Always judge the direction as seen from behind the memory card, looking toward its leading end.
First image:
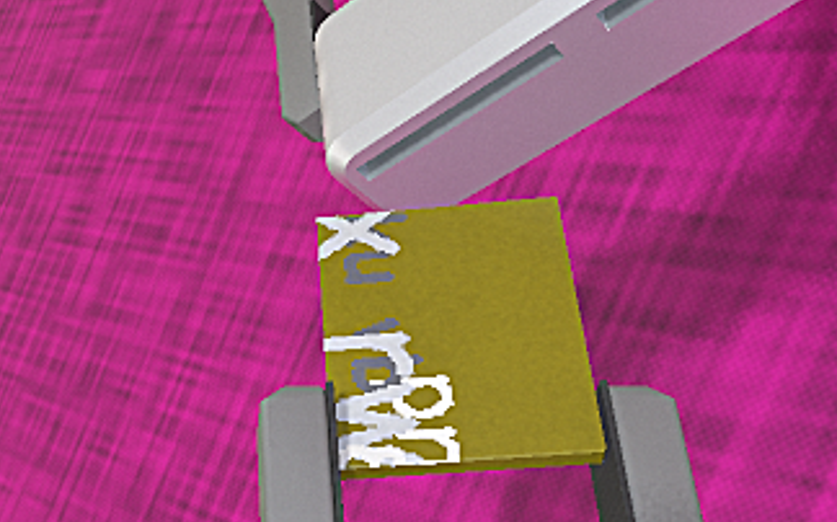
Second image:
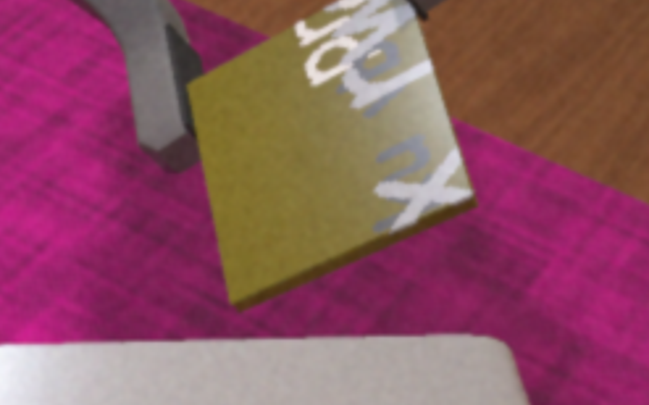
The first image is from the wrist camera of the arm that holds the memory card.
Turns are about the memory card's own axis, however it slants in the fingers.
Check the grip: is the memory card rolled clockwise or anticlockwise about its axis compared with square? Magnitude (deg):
anticlockwise, 8°
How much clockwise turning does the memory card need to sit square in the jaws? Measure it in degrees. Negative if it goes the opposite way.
8
